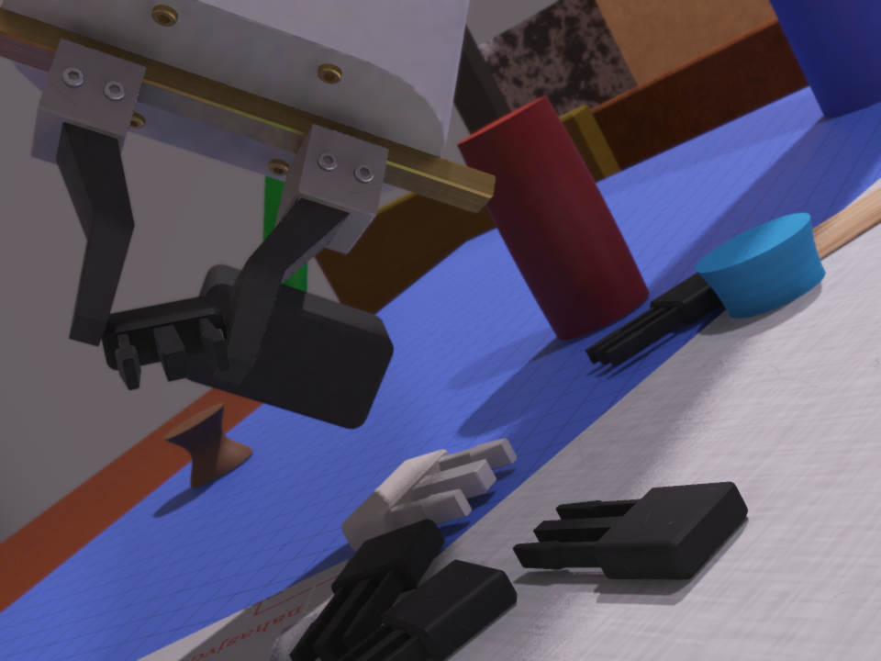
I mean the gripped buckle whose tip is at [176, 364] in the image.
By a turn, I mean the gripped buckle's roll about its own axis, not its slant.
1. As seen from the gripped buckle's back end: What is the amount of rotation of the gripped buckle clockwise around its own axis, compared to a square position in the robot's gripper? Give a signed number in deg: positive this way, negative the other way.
27.3
